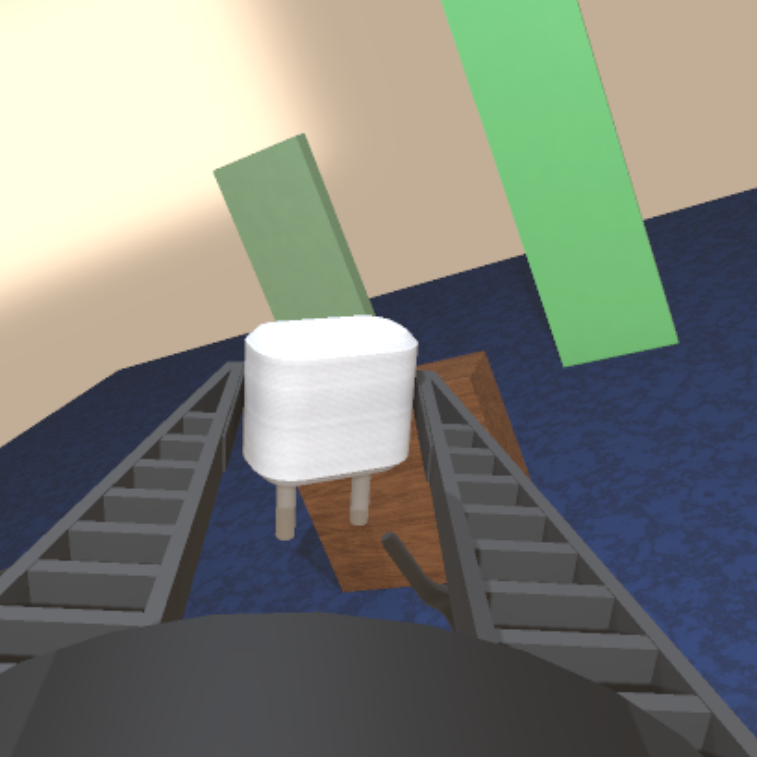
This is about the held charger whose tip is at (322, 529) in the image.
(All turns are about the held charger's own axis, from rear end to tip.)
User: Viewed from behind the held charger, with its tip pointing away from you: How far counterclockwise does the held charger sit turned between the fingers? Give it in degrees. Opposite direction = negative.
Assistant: 25

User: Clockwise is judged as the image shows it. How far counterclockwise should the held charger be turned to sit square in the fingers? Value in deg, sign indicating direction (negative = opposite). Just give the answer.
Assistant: -25

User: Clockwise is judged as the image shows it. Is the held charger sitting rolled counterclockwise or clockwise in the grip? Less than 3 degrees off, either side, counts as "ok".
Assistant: counterclockwise

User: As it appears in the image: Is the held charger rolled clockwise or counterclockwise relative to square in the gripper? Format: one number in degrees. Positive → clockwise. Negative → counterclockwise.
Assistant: -25
